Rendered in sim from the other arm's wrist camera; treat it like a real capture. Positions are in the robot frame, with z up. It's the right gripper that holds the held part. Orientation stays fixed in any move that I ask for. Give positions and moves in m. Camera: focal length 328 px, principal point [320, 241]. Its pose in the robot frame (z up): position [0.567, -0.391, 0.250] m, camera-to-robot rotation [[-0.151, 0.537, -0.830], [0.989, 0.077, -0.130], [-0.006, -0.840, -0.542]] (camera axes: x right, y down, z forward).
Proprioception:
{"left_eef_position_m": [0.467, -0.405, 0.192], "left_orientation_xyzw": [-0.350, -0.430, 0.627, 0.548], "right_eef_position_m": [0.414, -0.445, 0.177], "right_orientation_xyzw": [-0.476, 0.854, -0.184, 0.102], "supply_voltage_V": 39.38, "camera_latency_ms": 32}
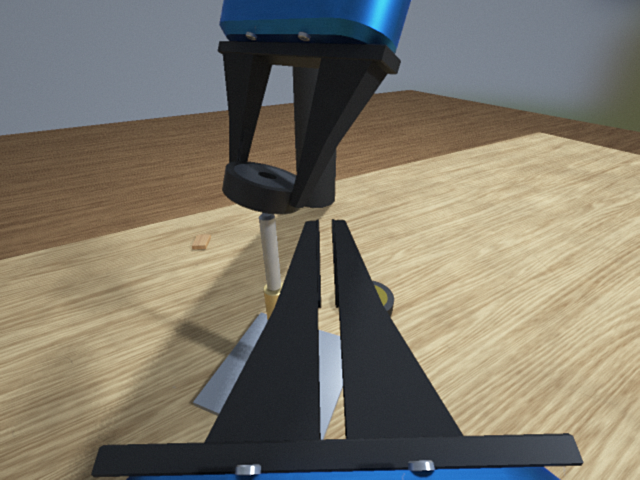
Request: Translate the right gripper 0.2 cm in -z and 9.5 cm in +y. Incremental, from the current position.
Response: [0.000, 0.095, -0.002]

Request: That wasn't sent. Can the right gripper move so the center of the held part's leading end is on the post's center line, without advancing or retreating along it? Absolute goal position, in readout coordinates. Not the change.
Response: [0.410, -0.445, 0.177]
